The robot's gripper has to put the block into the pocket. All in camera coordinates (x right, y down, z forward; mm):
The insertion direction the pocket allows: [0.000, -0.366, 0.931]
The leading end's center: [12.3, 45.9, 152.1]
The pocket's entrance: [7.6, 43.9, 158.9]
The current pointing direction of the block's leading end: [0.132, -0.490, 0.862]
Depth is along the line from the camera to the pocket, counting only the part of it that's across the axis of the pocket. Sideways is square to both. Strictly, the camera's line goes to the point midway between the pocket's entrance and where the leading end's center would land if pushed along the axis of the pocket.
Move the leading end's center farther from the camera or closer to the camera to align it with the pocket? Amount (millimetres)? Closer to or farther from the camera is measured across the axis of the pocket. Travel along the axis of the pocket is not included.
0 mm

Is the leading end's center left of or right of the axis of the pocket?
Right

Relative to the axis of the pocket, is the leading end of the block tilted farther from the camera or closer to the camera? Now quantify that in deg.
Closer, 7°

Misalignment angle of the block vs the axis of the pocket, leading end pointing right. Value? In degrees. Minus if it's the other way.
8
